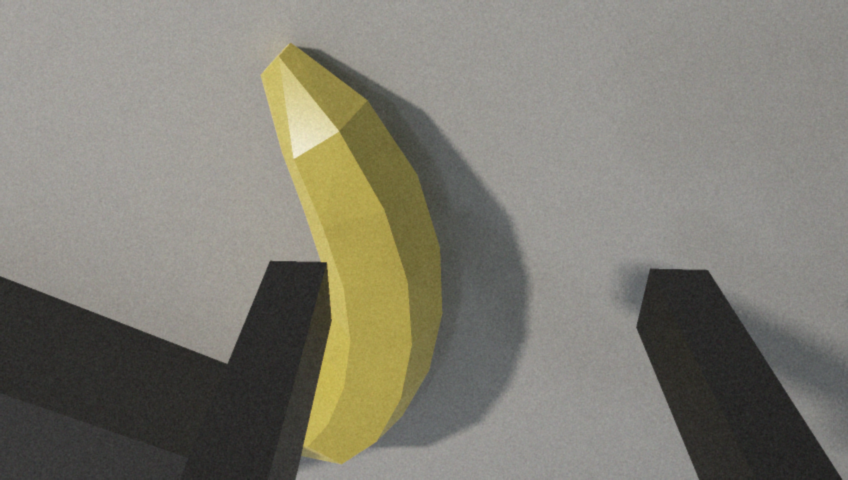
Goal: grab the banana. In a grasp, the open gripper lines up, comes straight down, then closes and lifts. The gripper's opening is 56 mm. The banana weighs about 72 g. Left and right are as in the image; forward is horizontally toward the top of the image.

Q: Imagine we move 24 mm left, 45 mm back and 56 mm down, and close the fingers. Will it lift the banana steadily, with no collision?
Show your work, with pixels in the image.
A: Open fingertips: (288, 301) and (479, 305)
Their height above the table: 9 mm
Way in: clear.
The fingers overlap it by 19 mm from their tips.
Width at the pads: 33 mm
Once gripped, the pads press on it about 5° from head-on.
Weight: about 72 g
Center of mass: (361, 306), 7 mm horizontally from the middle of where it's gripped
The pads can hold that.
Answer: Yes.

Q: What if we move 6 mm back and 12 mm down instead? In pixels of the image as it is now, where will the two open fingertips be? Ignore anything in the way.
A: (340, 278) and (620, 284)

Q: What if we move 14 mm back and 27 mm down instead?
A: (351, 269) and (598, 274)
